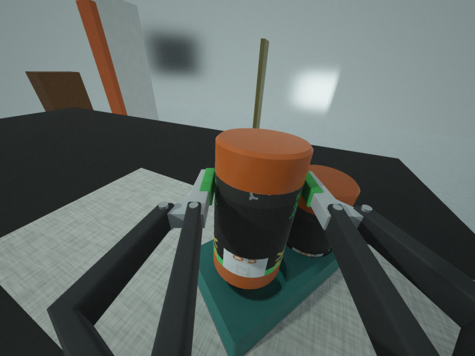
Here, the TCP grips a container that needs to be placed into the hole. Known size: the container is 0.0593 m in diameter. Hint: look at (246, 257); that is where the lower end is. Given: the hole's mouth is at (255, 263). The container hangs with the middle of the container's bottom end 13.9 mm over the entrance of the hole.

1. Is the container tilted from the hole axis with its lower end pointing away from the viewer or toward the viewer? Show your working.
If it were straight, the container would be seen about 34° from end-on
It's seen about 38° from end-on
Its back end leans 38 - 34 = 4° away from the viewer, so its lower end points toward the viewer
So: Toward

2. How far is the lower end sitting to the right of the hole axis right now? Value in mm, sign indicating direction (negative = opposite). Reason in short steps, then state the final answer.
Lower end at (246, 257), hole at (255, 263)
Gap along the axis ≈ 13.9 mm
Pushed straight in, it lands at (245, 265)
Its miss has a component of 9.6 px to the left
Scale that way ≈ 1.05 px/mm
Offset = 9.6 / 1.05 = 9.1 mm
So: -9.1

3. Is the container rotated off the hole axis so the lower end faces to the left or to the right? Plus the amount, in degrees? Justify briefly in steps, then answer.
Lower end at (246, 257)
50 mm back along its center line: (252, 214)
If it were straight, that would be at (251, 217)
The difference has a component of 0.9 px to the right
At about 1.31 px/mm, that's 0.9 / 1.31 = 0.7 mm
Its back end leans asin(0.7 / 50) = 1° that way, so its lower end points to the left
So: Left, 1°

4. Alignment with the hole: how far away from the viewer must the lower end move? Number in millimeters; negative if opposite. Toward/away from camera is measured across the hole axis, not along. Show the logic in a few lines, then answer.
Lower end at (246, 257), hole at (255, 263)
Gap along the axis ≈ 13.9 mm
Pushed straight in, it lands at (245, 265)
Its miss has a component of 4.4 px toward the viewer
Scale that way ≈ 0.98 px/mm
Offset = 4.4 / 0.98 = 4.5 mm
So: 4.5

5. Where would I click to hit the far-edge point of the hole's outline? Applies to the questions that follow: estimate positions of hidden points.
(258, 238)

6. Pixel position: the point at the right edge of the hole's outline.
(287, 270)

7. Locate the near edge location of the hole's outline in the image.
(251, 297)

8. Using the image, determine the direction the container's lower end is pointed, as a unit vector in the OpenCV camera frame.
[-0.08, 0.88, 0.47]

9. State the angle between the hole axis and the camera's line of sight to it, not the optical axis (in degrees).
32°

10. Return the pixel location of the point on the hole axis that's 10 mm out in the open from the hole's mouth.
(256, 257)

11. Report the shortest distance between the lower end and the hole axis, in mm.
10.2 mm

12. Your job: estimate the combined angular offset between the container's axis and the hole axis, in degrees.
5°
